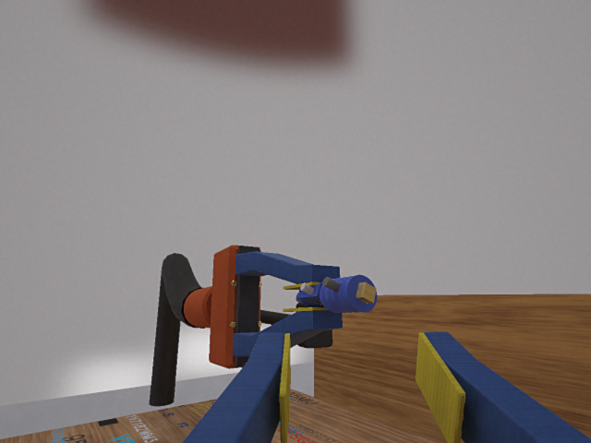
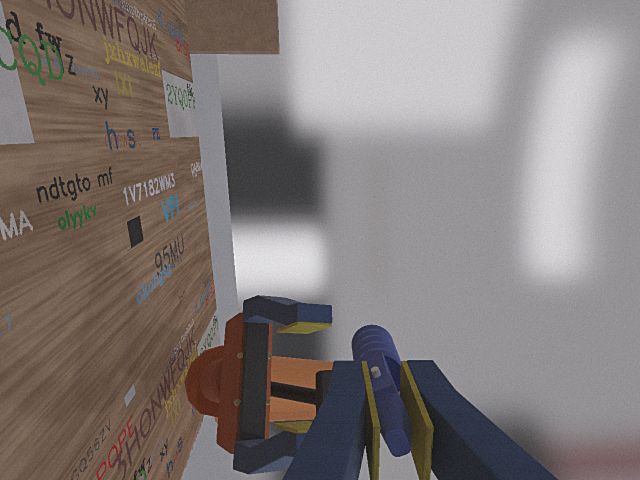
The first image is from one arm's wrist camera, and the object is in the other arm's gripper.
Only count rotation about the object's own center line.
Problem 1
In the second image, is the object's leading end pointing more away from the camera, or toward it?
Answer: Away
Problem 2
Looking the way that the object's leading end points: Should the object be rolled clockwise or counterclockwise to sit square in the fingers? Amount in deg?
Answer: 21.4° clockwise
